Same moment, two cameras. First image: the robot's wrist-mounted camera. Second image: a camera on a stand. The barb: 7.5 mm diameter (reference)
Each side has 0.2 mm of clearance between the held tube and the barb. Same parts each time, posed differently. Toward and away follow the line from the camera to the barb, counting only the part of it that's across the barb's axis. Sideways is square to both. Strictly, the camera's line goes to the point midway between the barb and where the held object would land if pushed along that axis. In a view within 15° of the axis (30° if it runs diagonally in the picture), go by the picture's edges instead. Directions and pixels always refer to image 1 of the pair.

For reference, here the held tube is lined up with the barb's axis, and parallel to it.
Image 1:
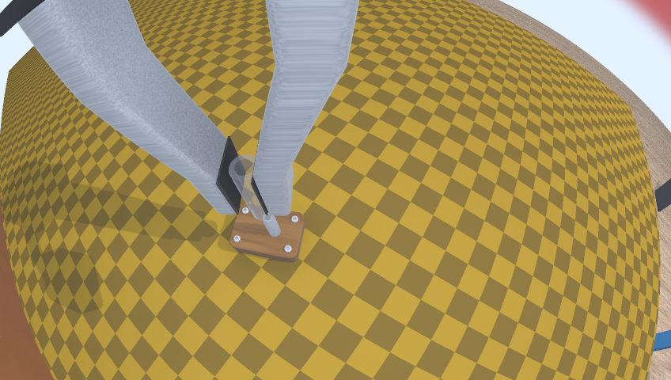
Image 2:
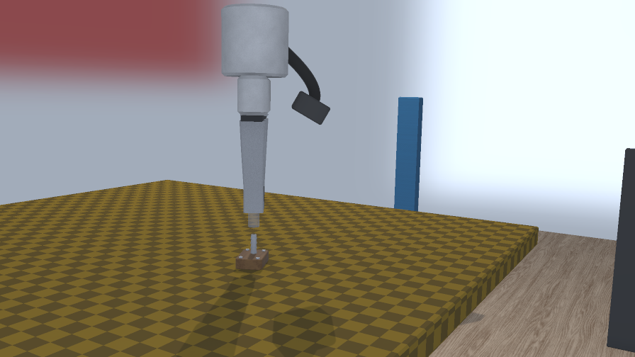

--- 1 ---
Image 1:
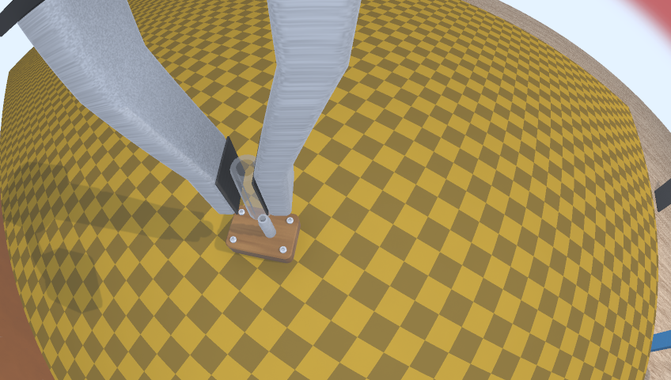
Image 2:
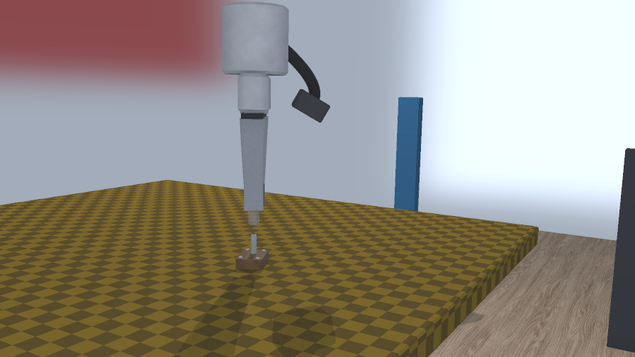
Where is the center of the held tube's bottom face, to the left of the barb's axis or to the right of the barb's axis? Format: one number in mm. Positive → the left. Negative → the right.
-1.2

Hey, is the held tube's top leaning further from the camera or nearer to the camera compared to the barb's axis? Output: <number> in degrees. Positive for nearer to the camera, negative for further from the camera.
+3

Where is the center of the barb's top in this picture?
[262, 218]

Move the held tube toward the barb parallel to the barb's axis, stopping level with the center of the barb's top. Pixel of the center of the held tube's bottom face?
[265, 218]

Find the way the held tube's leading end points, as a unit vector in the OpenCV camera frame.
[-0.08, 0.48, 0.87]

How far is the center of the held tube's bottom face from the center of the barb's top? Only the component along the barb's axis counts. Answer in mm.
12.0 mm

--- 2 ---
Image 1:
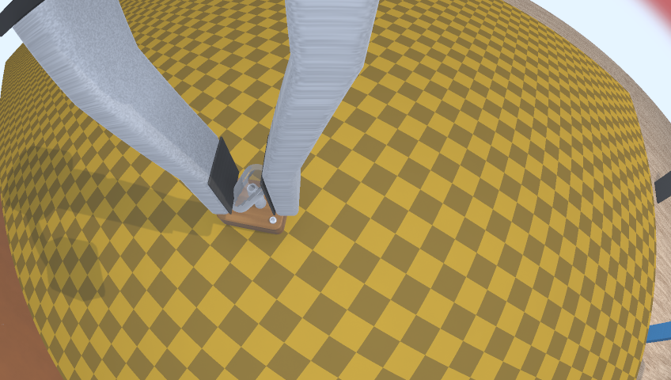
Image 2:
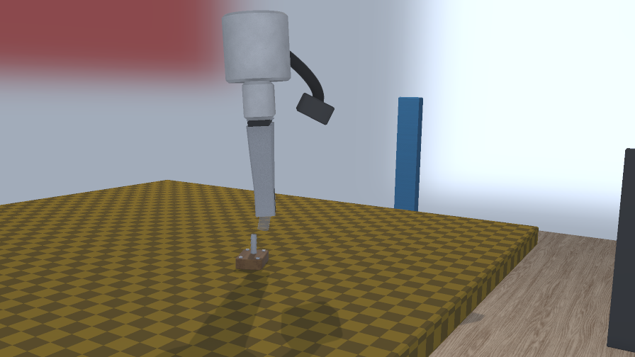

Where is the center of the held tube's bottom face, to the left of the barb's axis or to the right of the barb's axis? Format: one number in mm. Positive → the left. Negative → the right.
+3.4

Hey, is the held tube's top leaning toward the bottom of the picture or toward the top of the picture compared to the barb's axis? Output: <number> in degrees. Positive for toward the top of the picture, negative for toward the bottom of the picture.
-8

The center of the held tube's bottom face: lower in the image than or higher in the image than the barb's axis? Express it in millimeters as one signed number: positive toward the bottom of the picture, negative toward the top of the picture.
+10.8

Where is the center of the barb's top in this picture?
[251, 187]

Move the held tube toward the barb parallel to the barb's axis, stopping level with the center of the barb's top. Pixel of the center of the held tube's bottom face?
[243, 205]

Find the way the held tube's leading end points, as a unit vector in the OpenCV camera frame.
[-0.48, 0.25, 0.84]

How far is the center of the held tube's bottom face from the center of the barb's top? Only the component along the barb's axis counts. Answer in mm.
7.0 mm
